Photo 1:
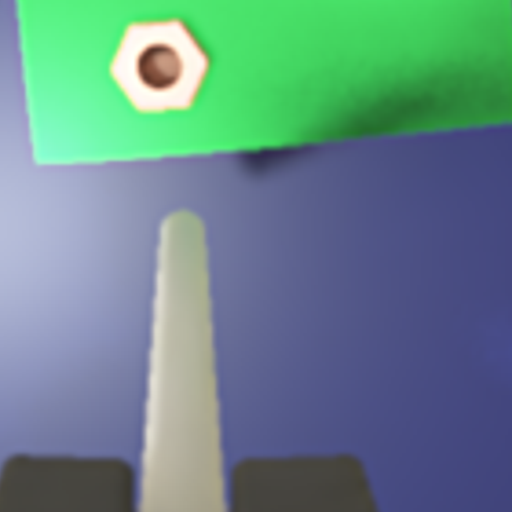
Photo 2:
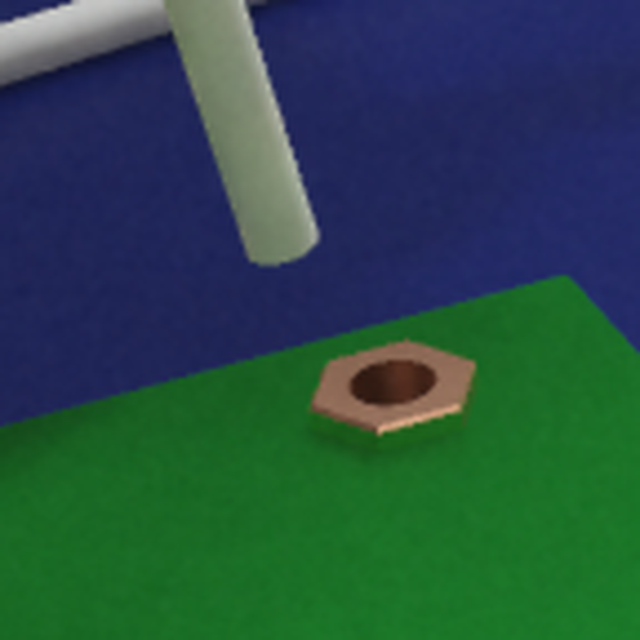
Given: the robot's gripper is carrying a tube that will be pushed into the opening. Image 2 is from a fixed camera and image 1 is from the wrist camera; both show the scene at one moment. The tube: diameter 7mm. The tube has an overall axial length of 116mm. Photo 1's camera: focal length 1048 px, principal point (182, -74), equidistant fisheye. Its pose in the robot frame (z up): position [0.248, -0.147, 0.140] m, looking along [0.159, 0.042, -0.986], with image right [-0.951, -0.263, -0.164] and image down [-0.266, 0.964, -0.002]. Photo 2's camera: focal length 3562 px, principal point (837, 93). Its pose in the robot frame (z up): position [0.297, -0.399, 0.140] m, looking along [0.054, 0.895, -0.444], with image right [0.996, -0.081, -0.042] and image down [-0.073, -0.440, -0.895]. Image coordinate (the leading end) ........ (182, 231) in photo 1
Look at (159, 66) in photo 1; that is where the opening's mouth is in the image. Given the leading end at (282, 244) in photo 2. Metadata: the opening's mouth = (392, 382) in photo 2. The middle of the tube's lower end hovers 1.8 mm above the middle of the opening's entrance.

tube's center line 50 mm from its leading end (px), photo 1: (182, 351)
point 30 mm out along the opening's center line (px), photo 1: (117, 95)
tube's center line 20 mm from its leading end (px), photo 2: (225, 67)
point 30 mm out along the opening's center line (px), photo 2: (359, 87)
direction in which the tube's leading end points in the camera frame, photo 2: [0.20, 0.85, 0.48]
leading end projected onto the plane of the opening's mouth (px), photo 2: (284, 261)
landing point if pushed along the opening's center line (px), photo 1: (184, 228)

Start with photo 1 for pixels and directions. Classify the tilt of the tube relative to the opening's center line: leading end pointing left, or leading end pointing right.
left

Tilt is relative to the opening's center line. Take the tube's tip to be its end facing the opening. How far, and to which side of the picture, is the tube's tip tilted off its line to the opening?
9° to the left

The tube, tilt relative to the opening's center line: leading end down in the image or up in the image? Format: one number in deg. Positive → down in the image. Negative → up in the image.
0

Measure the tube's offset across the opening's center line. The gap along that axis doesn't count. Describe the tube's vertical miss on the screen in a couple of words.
Too far down

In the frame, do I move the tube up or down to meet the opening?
up

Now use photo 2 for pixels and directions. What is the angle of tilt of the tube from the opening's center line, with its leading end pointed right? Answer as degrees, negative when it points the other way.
9

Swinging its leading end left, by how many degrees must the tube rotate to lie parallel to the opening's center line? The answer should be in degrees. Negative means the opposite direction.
9
